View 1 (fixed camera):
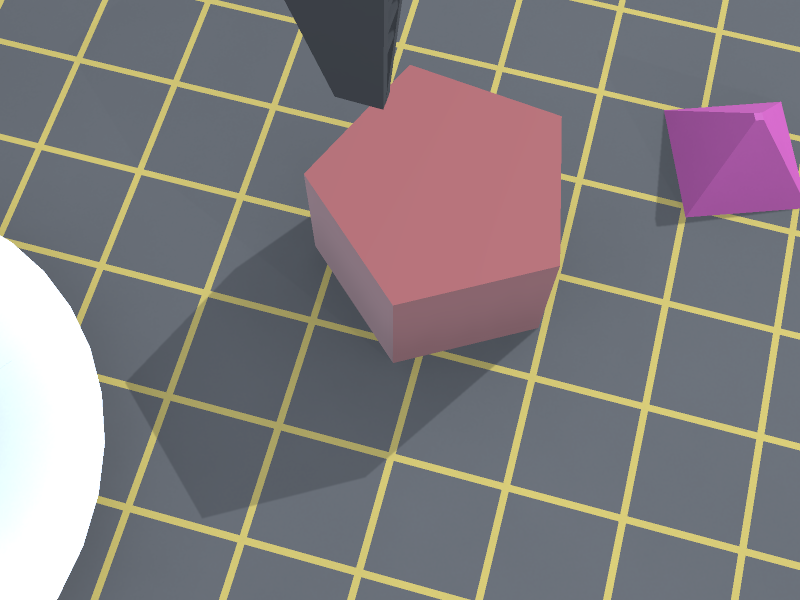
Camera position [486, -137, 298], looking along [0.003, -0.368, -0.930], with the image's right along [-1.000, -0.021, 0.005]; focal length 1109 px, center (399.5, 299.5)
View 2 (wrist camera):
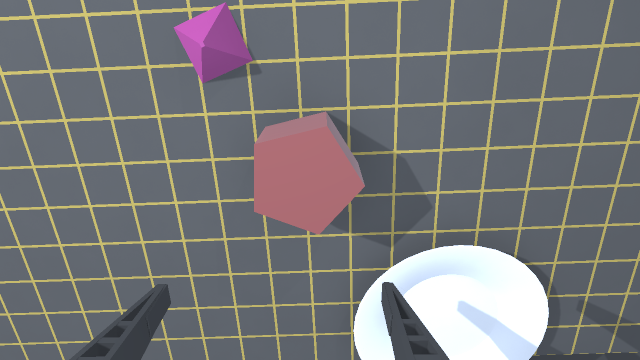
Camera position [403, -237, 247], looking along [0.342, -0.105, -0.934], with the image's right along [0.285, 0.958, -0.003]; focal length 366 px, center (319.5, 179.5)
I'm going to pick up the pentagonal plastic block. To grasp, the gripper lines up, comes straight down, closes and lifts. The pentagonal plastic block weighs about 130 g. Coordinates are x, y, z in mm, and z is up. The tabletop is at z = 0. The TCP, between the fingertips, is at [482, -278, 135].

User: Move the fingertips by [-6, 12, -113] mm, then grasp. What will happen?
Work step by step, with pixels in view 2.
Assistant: Open fingertips: [249, 169] and [370, 168]
Their height above the table: 22 mm
Way in: clear.
The fingers overlap it by 23 mm from their tips.
Width at the pads: 65 mm
Once gripped, the pads press on it head-on.
Weight: about 130 g
Center of mass: [305, 169], 5 mm horizontally from the middle of where it's gripped
The pads can hold that.
Answer: It's held firmly, and lifts cleanly.

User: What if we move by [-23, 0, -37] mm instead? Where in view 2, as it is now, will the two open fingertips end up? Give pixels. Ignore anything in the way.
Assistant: [179, 198] and [356, 196]

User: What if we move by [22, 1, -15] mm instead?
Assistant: [205, 311] and [389, 310]

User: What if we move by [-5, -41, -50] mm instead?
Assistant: [130, 241] and [285, 239]

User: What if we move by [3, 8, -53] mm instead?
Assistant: [226, 226] and [382, 224]

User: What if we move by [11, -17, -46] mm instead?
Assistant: [182, 260] and [338, 258]

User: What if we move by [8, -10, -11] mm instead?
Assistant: [166, 296] and [358, 295]
